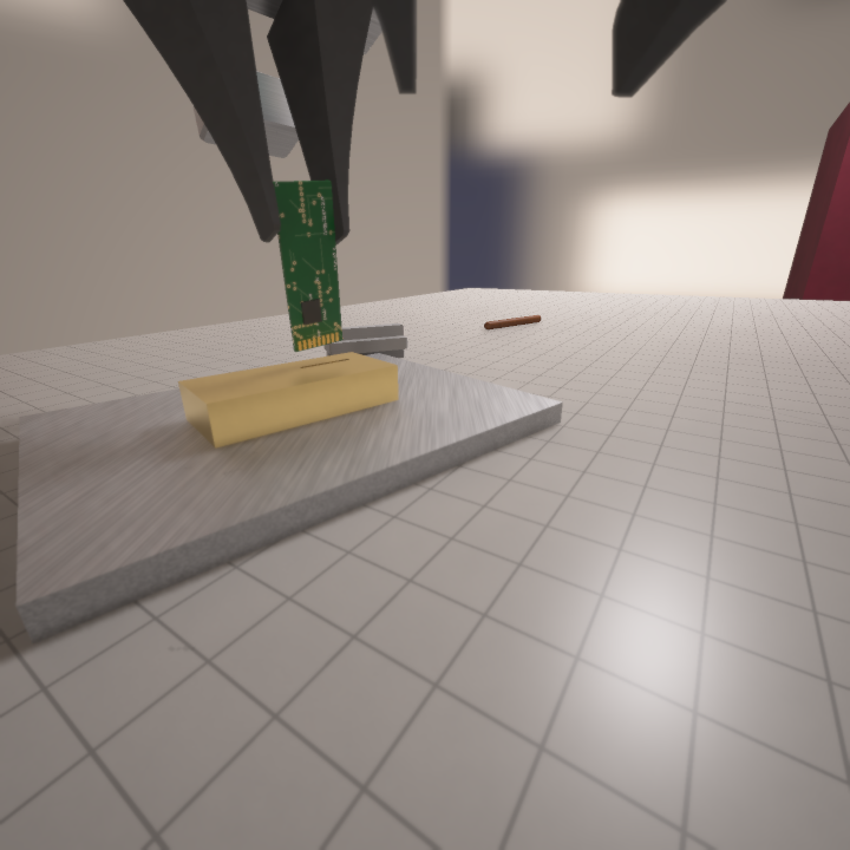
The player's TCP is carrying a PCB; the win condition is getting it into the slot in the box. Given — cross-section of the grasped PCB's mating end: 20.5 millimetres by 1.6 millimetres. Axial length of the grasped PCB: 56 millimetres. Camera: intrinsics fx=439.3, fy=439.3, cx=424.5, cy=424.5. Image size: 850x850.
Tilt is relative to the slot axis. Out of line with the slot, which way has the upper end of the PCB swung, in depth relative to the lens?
Toward the lens
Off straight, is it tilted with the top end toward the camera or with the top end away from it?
Top toward
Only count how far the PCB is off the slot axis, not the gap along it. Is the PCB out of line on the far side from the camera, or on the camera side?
On the far side from the camera, 3.4 mm.
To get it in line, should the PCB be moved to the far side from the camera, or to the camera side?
To the camera side, 3.4 mm.
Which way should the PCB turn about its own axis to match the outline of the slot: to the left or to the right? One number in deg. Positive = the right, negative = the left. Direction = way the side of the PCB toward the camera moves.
0
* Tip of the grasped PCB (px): (319, 345)
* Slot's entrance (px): (325, 363)
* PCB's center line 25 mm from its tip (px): (312, 280)
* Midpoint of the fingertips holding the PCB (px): (307, 239)
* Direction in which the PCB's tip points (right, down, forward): [-0.03, 0.84, 0.54]
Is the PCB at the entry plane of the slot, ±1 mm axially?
No
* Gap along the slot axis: 6.3 mm
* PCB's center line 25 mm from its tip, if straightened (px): (312, 278)
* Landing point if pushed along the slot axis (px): (320, 361)
